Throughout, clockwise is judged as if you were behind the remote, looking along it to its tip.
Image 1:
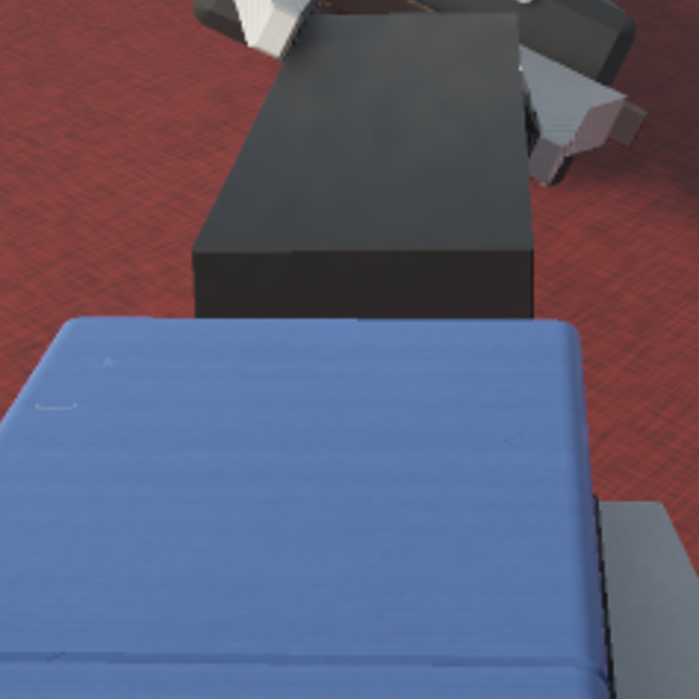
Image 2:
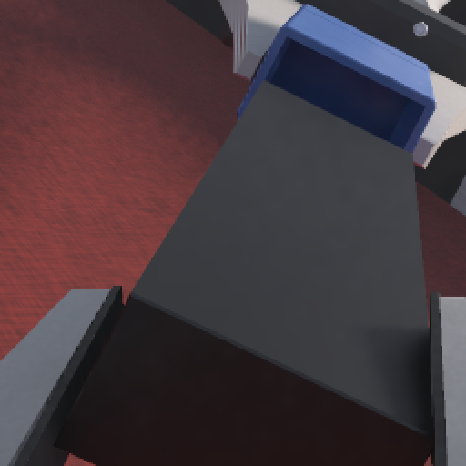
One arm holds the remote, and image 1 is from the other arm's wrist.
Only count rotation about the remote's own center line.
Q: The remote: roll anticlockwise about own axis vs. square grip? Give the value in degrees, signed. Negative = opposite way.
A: -26
